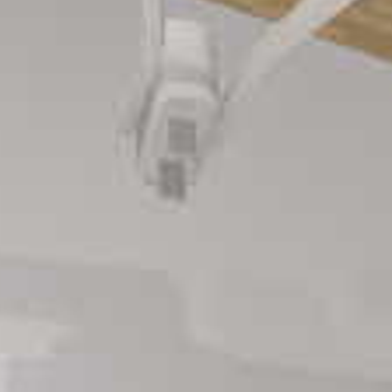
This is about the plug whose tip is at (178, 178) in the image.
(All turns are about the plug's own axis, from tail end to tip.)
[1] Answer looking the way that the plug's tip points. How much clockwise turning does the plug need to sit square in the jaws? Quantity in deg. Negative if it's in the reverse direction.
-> -7

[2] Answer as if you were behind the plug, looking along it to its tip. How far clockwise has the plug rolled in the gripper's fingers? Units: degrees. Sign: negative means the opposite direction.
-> +7

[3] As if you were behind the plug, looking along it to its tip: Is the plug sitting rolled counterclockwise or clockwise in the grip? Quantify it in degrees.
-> Clockwise, 7°
